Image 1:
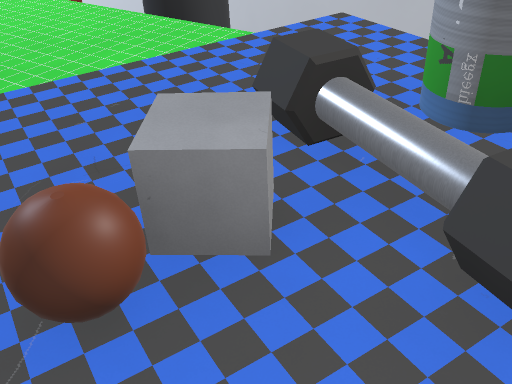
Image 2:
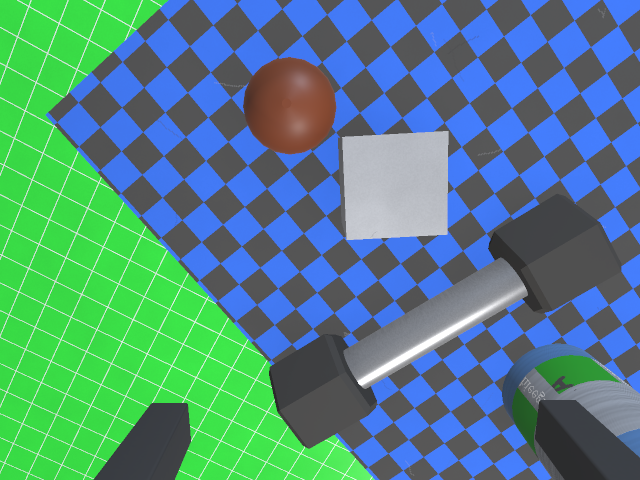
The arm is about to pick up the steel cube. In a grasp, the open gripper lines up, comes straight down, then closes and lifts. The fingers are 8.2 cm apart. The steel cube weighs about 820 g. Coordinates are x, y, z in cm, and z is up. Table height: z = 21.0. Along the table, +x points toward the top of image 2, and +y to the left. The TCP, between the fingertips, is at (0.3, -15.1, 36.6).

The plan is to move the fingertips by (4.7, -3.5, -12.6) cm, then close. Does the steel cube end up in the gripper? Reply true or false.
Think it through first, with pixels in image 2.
Open fingertips: (328, 177) and (494, 176)
Their height above the table: 3.0 cm
Way in: clear.
The fingers overlap it by 1.7 cm from their tips.
Width at the pads: 4.6 cm
Once gripped, the pads press on it head-on.
Weight: about 820 g
Center of mass: (388, 182), 0.3 cm horizontally from the middle of where it's gripped
The pads can hold that.
Answer: true

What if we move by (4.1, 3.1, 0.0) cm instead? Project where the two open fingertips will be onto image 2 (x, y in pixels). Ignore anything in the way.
(34, 257) and (415, 254)

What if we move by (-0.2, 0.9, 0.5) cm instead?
(145, 446) and (507, 443)

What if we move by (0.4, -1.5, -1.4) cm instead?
(259, 378) and (569, 376)

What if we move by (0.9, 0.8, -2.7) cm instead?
(187, 337) and (467, 334)
